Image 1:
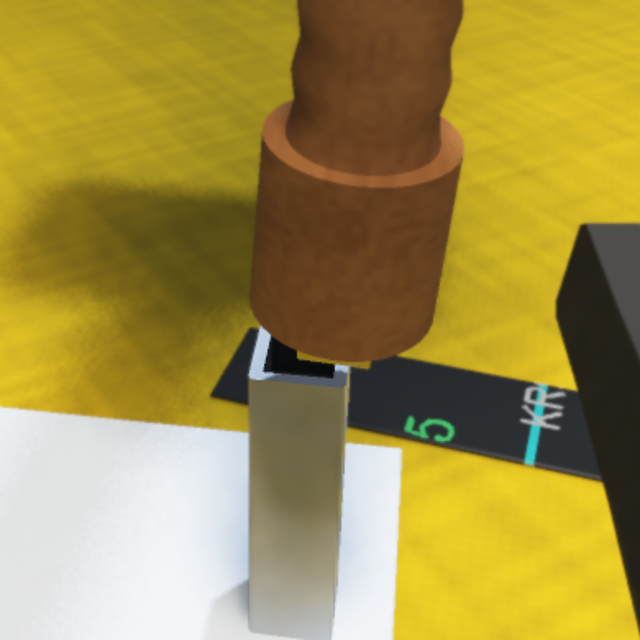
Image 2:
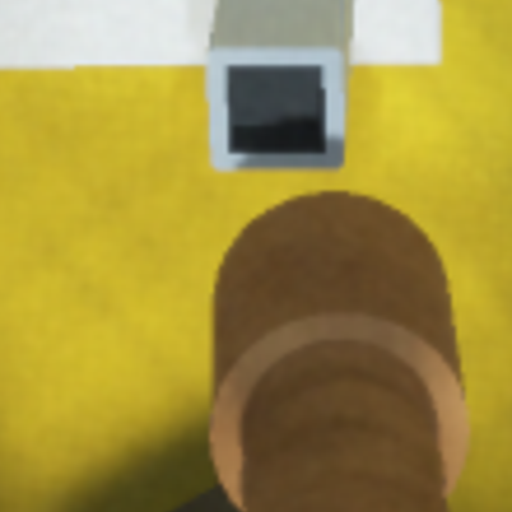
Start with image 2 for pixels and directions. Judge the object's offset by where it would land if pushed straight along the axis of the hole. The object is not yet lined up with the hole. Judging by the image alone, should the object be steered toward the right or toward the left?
Toward the left

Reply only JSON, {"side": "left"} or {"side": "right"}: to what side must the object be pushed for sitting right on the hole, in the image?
{"side": "left"}

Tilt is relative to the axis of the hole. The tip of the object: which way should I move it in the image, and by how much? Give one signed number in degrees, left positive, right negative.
-3.8°

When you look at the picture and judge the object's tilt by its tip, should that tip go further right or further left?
The tip should go further right.

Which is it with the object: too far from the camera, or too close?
Too far from the camera, 9.4 mm.
